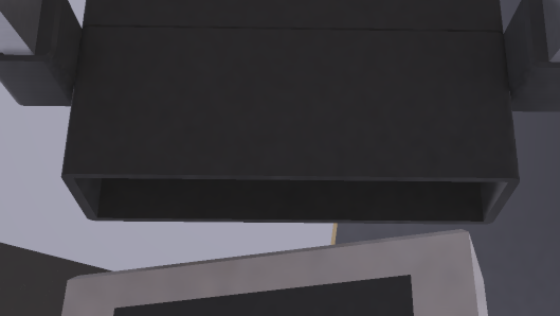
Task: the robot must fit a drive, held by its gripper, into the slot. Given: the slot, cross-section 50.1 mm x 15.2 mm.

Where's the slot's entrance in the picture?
(291, 201)
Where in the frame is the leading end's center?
(276, 273)
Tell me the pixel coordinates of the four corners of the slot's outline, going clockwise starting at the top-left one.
(73, 177), (508, 182), (483, 221), (97, 218)
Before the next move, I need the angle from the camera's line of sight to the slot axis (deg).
72
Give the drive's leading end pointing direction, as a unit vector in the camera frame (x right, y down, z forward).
[0.00, -0.78, 0.62]
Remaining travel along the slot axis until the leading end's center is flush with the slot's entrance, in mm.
8 mm
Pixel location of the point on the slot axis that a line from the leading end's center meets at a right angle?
(290, 267)
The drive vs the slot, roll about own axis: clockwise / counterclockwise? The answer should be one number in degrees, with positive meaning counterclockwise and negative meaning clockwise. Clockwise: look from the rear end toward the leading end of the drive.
+17
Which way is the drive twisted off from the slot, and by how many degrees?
Counterclockwise, 17°
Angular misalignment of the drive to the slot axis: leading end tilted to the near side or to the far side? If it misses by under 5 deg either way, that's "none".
Far side
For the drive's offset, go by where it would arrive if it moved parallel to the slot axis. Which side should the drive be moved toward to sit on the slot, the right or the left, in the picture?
right
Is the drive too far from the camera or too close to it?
Too far from the camera, by 3 mm.
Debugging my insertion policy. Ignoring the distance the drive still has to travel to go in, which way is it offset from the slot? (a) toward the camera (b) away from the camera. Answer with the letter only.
b
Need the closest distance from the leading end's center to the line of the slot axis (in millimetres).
4
